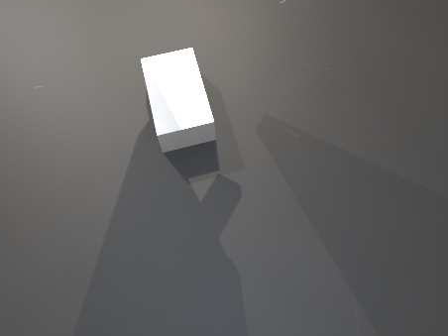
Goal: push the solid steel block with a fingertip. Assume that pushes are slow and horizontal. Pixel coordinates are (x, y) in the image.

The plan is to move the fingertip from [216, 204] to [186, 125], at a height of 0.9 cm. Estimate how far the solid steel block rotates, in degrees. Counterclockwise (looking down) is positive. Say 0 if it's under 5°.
0
